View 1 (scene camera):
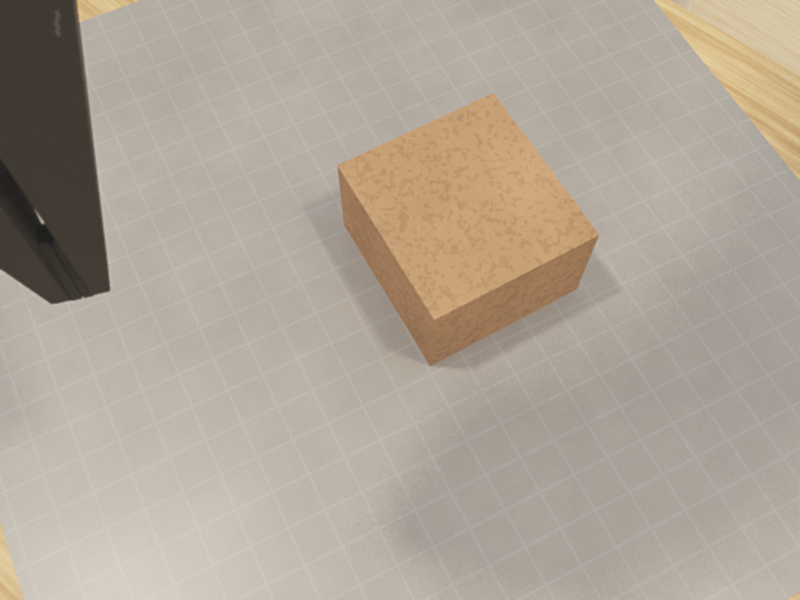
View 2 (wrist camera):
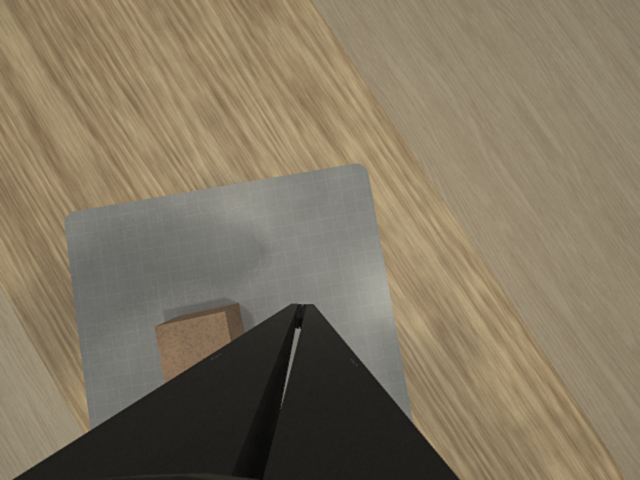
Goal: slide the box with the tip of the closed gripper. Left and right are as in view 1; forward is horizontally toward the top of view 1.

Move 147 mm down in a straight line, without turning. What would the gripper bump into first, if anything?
Nothing
